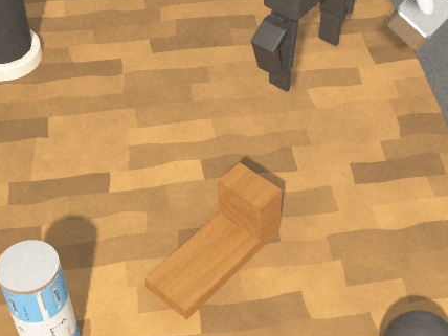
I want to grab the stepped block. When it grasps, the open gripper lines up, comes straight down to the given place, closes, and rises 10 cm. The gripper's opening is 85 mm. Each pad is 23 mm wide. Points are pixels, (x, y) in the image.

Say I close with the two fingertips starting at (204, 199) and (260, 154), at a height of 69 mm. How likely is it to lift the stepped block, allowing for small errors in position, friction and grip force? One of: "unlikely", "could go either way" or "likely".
could go either way
